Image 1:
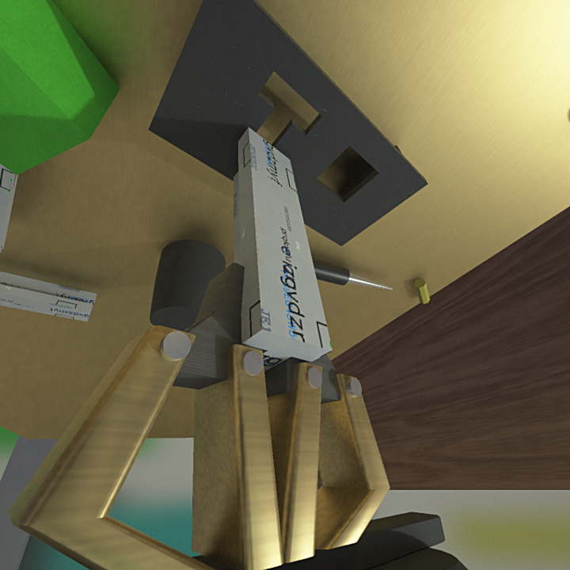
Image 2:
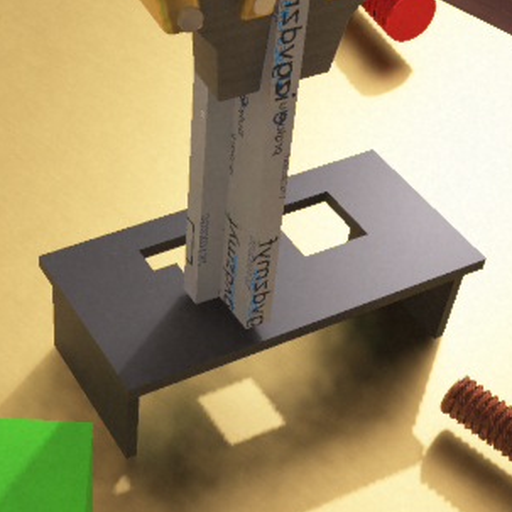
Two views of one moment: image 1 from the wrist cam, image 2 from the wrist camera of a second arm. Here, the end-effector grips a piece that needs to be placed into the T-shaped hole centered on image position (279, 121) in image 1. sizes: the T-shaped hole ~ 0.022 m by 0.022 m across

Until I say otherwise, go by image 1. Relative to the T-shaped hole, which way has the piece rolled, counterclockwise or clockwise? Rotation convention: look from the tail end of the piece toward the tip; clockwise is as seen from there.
clockwise

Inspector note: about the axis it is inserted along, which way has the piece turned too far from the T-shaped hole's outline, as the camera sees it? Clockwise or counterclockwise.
clockwise

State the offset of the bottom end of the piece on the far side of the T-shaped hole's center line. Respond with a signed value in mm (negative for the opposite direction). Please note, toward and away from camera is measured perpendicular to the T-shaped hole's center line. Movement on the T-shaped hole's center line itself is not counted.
15.4

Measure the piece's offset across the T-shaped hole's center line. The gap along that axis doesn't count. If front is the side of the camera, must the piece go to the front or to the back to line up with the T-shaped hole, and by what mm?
To the front, 15.4 mm.

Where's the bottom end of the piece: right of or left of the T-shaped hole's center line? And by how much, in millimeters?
left, 9.8 mm

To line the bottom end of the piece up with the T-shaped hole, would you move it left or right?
right

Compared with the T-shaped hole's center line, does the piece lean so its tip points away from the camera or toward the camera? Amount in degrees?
away, 3°

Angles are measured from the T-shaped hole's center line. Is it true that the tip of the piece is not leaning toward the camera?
Yes

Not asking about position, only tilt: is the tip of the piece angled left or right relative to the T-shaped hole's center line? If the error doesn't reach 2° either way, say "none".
left

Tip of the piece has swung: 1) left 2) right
1
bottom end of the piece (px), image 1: (254, 164)
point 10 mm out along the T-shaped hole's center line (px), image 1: (280, 136)
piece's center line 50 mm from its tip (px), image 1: (262, 255)
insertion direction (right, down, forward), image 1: [-0.05, -0.83, 0.56]
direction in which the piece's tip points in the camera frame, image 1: [-0.11, -0.79, 0.60]
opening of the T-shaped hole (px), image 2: (195, 263)
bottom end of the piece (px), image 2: (237, 300)
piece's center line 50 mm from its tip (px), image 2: (254, 121)
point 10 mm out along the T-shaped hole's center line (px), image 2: (198, 233)
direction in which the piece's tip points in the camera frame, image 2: [0.01, 0.68, 0.73]
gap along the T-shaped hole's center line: 1.8 mm
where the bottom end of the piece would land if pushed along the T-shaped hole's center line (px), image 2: (237, 306)
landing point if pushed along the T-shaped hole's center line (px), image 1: (254, 161)
